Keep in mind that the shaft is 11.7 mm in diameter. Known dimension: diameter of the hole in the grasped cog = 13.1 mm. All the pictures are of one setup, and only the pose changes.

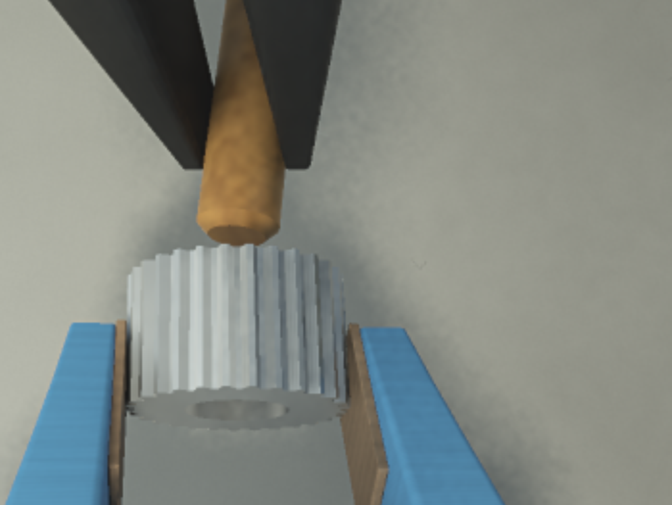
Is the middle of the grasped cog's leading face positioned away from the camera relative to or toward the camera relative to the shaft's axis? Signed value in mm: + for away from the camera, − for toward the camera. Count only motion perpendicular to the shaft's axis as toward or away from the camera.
-5.5
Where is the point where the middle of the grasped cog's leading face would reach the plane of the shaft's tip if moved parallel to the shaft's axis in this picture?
(241, 221)
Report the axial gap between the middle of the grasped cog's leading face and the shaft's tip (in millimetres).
8.3 mm

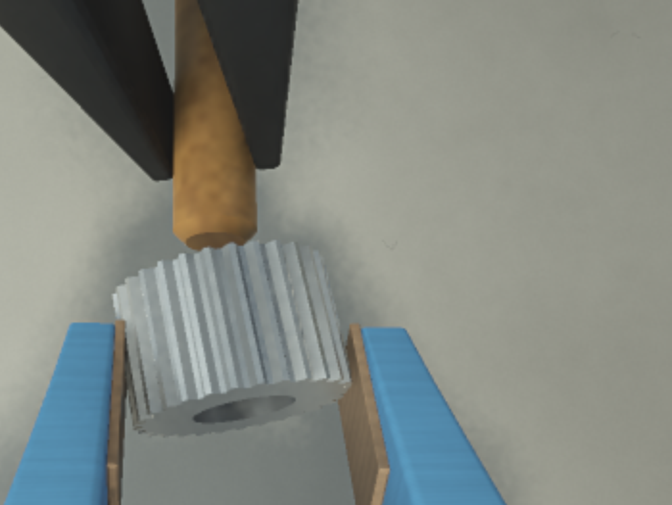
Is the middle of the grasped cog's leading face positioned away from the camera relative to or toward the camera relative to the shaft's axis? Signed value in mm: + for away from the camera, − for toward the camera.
-4.1
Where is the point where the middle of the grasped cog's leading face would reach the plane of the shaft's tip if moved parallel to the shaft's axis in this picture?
(217, 231)
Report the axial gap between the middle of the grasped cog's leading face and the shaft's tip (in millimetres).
7.0 mm

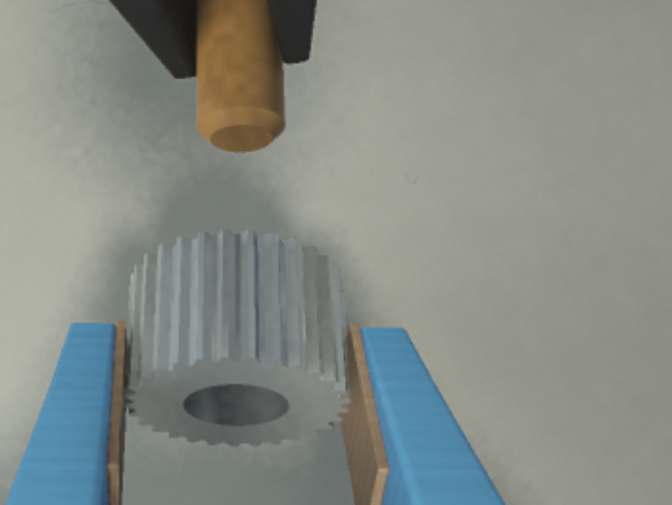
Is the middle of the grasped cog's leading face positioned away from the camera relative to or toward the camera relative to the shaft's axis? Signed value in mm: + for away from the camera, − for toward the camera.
9.0
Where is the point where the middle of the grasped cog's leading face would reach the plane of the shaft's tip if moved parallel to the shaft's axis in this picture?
(233, 167)
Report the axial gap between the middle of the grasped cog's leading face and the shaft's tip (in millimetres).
17.2 mm

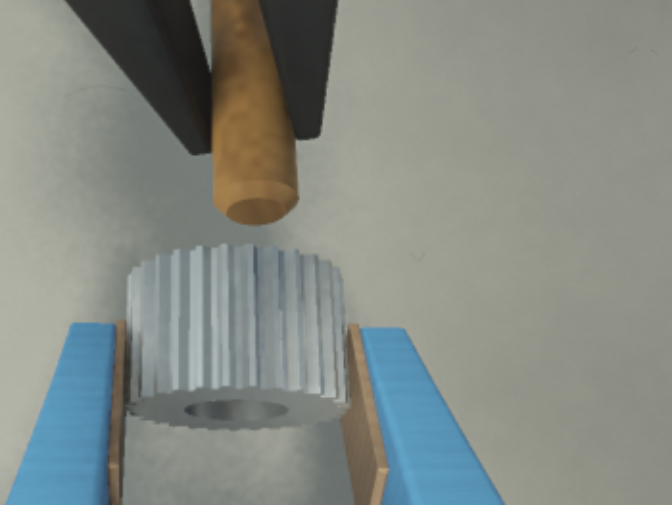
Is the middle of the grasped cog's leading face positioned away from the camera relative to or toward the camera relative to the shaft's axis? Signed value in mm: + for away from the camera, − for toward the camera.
-0.4
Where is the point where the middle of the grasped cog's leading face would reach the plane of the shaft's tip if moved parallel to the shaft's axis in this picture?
(232, 211)
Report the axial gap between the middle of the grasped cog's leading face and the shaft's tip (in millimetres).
10.2 mm

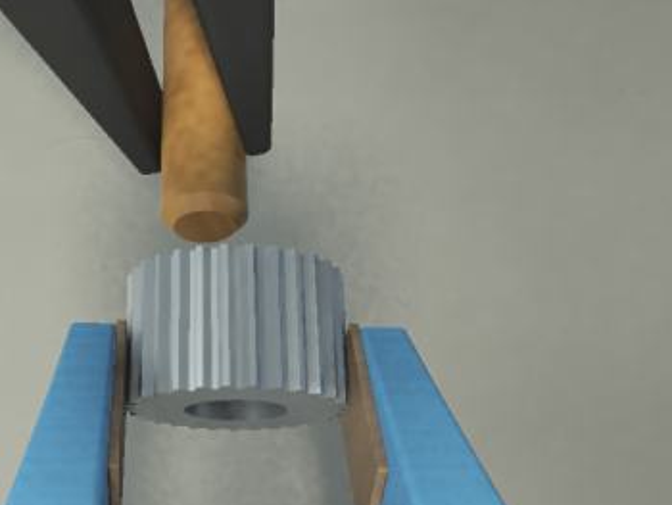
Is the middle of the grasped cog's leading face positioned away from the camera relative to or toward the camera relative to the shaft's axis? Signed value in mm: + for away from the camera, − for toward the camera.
3.5
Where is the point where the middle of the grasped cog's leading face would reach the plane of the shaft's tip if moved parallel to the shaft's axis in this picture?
(233, 240)
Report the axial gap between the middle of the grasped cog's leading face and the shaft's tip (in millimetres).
6.1 mm
